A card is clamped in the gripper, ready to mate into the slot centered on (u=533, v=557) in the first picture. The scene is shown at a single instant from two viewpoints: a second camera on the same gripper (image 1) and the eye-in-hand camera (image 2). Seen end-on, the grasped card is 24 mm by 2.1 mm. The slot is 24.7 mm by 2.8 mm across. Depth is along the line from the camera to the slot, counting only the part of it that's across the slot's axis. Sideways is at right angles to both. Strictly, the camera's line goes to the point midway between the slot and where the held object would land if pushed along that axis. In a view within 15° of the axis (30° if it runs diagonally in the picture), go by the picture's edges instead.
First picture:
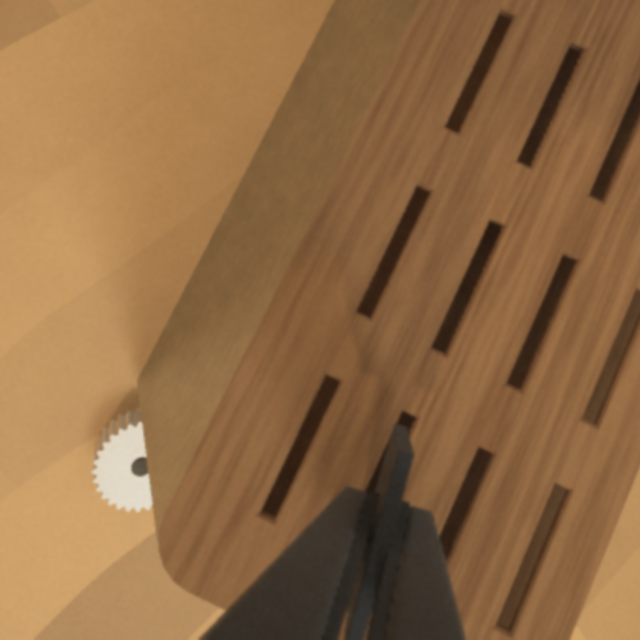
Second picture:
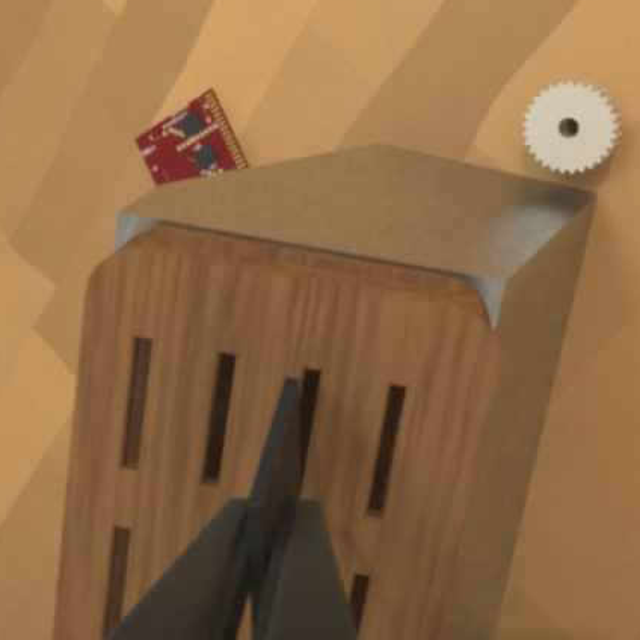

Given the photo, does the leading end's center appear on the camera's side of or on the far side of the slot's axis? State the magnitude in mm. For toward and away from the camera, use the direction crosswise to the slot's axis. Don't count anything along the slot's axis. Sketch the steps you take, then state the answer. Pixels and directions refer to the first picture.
The first picture: leading end at (379, 499), slot at (533, 557)
The second picture: leading end at (293, 444), slot at (136, 406)
Let g be the gap along the axis, d the offset away from the first picture's camera, and s the offset to the right in the first picture
s ≈ -21.5 mm
In the first picture it looks -19.2 mm out along the axis: 0.33 g + 0.92 d + 0.21 s = -19.2
In the second picture it looks -8.6 mm out along the axis: 0.54 g - 0.32 d + 0.78 s = -8.6
Solving: g = 4.7 mm, d = -17.6 mm
So: Camera's side, 17.6 mm

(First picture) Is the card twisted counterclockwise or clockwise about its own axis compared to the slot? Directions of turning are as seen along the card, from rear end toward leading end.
Counterclockwise

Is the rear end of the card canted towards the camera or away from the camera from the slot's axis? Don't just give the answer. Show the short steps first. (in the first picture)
If it were straight, the card would be seen about 13° from end-on
It's seen about 11° from end-on
Its rear end leans 13 - 11 = 2° towards the camera, so its leading end points away from the camera
So: Towards

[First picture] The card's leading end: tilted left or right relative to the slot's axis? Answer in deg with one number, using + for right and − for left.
-1

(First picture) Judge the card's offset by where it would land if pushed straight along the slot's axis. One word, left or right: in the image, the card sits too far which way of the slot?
left

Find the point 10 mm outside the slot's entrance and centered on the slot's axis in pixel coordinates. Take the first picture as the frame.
(544, 578)

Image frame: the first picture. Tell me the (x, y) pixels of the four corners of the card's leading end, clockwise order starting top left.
(394, 423), (406, 426), (364, 579), (351, 575)

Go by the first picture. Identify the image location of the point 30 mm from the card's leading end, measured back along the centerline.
(379, 548)

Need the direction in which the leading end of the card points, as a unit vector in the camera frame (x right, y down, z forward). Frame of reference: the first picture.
[-0.08, 0.19, 0.98]

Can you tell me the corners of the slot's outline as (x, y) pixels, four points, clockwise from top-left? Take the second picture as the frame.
(135, 338), (152, 341), (136, 472), (121, 469)

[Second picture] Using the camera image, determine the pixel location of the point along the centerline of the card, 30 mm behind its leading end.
(260, 578)

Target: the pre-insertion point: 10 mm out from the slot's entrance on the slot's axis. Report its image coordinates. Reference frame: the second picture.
(115, 436)

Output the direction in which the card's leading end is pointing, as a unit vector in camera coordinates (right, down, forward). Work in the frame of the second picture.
[0.09, -0.24, 0.97]

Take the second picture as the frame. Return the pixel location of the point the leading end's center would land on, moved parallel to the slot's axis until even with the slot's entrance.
(297, 430)

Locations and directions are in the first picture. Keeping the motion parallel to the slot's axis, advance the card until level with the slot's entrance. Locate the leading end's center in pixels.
(380, 493)
